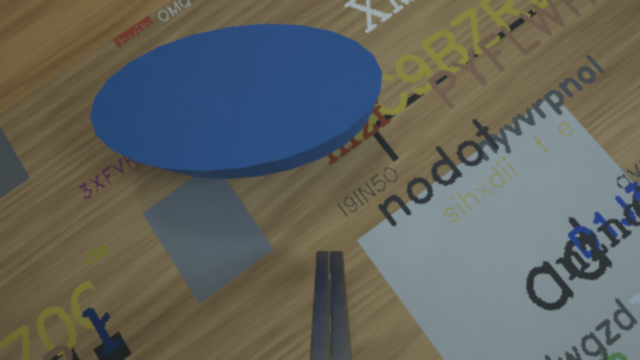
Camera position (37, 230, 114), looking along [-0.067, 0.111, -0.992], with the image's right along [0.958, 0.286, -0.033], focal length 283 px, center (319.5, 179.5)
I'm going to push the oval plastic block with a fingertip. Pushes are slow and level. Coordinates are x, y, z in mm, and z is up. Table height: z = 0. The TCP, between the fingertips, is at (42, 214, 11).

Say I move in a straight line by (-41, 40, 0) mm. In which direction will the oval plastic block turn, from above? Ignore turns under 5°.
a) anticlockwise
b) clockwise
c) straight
c

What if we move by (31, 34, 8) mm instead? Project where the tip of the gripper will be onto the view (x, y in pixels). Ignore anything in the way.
(448, 193)
